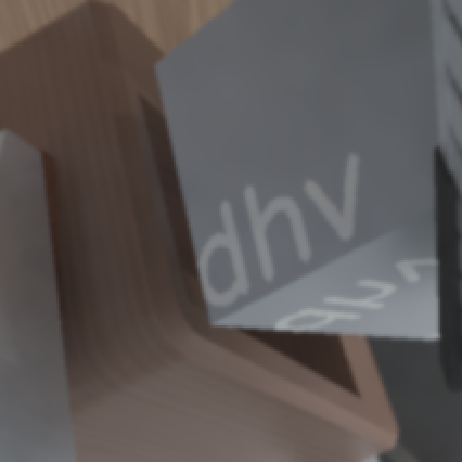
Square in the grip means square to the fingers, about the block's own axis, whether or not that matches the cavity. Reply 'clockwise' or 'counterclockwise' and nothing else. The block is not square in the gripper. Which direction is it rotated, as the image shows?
counterclockwise

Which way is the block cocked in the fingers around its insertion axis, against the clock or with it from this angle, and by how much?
Against the clock, 22°

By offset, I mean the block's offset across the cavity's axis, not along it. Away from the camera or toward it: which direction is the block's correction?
Away from the camera.

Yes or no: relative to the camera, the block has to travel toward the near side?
No

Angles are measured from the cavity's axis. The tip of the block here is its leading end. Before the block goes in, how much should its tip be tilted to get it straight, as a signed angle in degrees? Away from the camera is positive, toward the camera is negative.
-20°

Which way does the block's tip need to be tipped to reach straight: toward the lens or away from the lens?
Toward the lens, by 20°.

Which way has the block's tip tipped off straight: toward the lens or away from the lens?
Away from the lens, by 20°.

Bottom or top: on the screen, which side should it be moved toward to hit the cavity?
bottom

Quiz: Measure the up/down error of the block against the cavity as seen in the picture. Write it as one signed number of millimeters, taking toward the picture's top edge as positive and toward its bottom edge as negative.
+2 mm

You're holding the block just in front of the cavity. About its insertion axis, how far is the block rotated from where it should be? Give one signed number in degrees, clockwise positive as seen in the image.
-10°

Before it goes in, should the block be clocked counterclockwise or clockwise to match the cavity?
clockwise

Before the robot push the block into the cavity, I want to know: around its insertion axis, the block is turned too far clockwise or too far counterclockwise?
Too far counterclockwise
